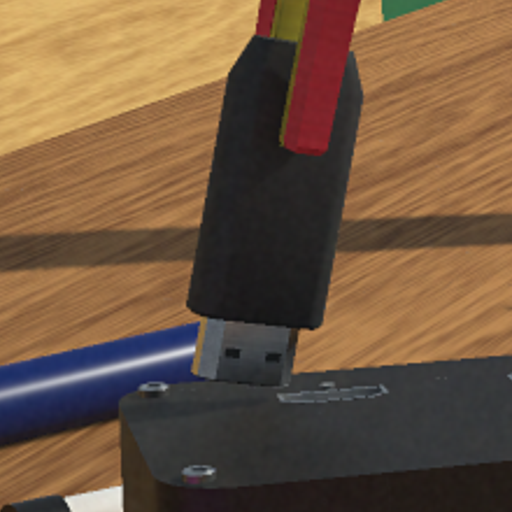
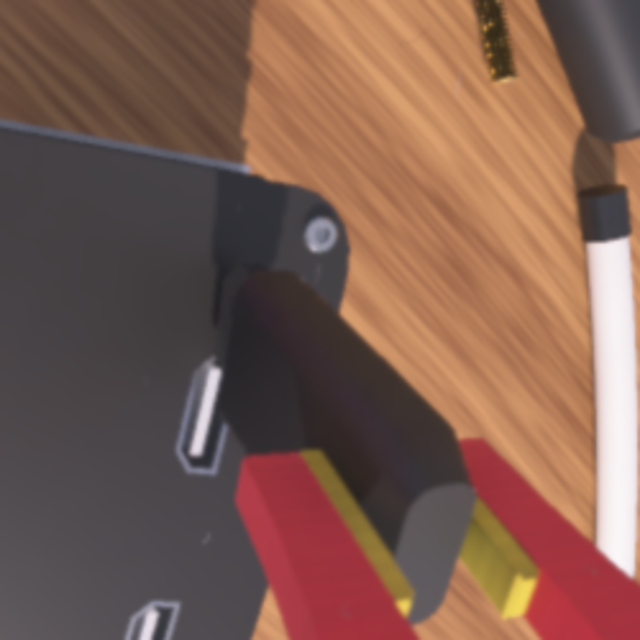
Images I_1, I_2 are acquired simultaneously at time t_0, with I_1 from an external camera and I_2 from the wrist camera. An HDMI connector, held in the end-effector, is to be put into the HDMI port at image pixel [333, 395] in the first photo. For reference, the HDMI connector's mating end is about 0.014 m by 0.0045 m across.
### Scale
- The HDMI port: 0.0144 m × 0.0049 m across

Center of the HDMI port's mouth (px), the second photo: (207, 414)

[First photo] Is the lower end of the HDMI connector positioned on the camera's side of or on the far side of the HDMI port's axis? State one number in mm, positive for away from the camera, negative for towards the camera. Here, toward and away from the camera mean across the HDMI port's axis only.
-2.7

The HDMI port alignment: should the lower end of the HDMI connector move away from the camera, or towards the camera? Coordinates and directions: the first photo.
Away
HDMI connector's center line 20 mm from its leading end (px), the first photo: (267, 244)
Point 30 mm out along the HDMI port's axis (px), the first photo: (327, 191)

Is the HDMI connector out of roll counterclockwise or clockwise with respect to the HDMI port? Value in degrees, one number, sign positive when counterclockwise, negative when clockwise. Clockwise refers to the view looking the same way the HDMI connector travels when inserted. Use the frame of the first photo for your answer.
9.9

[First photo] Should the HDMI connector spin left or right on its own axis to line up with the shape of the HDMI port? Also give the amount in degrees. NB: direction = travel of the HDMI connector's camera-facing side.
9.9 deg left
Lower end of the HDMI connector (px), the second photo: (235, 316)
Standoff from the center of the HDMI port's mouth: 3.4 mm
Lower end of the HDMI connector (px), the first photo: (242, 381)
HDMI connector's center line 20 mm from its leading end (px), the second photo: (298, 395)
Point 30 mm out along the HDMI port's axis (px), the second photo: (301, 498)

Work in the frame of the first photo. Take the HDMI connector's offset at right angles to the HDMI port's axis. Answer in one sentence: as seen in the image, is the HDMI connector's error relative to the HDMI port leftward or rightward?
Its error is leftward.

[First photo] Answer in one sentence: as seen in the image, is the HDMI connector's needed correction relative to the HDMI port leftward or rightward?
Its needed correction is rightward.
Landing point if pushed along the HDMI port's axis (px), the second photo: (225, 311)

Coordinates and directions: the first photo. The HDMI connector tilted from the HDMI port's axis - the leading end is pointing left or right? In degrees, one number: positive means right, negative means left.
-12.0

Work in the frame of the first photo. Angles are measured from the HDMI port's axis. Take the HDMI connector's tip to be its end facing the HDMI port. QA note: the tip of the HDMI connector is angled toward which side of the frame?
Left
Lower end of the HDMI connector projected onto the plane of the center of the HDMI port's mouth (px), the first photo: (243, 404)
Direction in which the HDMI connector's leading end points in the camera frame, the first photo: [-0.18, 0.98, 0.01]

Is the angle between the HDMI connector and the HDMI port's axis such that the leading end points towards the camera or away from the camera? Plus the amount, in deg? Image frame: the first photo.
4.7 deg towards

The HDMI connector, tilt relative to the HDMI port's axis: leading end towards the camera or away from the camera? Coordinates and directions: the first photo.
Towards

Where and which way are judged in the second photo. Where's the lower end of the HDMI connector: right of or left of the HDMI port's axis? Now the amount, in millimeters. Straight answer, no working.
1.7 mm right

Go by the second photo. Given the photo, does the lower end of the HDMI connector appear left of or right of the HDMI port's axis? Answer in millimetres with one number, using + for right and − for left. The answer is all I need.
1.7

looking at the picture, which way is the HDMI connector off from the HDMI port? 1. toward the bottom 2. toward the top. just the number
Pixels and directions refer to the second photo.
2

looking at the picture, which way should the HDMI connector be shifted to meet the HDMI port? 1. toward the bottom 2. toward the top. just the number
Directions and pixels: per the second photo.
1
